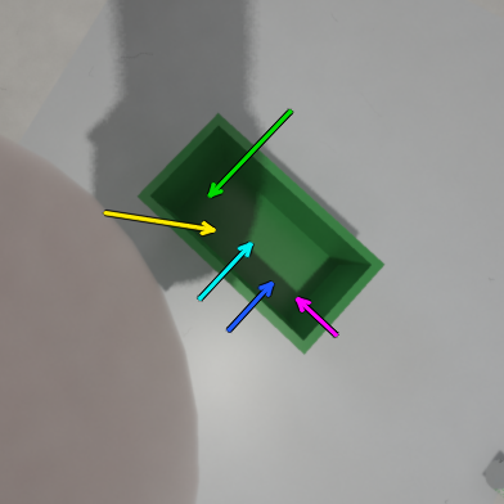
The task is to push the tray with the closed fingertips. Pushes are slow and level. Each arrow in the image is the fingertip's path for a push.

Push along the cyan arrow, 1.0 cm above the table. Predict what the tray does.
It slides along with almost no turn.
